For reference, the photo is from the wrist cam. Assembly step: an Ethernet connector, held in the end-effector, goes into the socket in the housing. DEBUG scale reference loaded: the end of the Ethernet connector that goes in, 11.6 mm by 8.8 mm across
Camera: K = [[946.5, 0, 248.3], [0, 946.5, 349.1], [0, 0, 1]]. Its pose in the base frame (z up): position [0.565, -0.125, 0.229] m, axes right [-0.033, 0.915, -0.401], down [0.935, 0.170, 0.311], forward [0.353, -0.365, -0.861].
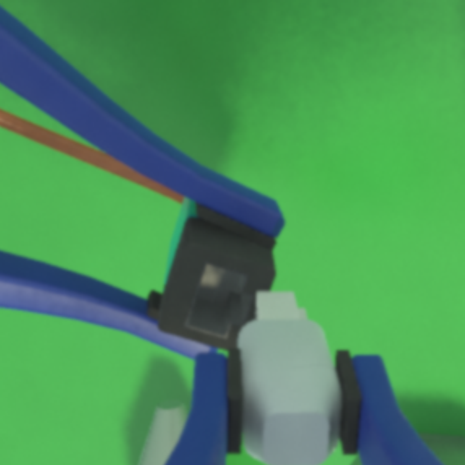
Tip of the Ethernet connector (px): (274, 320)
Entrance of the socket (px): (216, 300)
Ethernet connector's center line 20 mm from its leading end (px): (283, 370)
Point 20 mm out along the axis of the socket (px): (215, 346)
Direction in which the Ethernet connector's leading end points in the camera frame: [-0.05, -0.43, 0.90]
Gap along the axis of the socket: 0.3 mm
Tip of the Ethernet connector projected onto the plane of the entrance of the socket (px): (274, 319)
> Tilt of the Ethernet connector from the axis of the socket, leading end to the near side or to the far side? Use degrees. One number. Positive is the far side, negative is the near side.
-1
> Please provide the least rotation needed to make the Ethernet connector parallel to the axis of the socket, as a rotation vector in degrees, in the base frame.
[1, -1, 0]
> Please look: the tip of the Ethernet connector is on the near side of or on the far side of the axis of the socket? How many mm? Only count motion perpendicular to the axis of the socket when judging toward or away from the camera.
4.4 mm to the far side
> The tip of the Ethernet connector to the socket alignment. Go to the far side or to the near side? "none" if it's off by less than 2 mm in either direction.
Near side
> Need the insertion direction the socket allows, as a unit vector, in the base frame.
[-0.06, -0.43, -0.90]
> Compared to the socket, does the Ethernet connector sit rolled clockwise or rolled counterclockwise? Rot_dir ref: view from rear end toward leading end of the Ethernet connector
Counterclockwise
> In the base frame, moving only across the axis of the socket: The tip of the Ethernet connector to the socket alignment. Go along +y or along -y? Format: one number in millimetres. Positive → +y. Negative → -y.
-9.5
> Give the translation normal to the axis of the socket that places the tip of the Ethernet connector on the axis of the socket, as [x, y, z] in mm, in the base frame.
[-3.5, -9.5, 4.8]
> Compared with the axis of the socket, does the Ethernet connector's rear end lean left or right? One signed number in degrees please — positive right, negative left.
1
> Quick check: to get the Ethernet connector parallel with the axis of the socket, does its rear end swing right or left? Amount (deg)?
1° left
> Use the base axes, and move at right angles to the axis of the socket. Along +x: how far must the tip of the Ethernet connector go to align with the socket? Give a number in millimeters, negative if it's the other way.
-3.5
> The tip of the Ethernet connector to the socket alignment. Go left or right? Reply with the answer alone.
Left
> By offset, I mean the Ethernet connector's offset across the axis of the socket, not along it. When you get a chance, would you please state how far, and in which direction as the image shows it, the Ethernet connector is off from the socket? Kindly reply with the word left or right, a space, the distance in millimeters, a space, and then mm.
right 10.3 mm
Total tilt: 2°
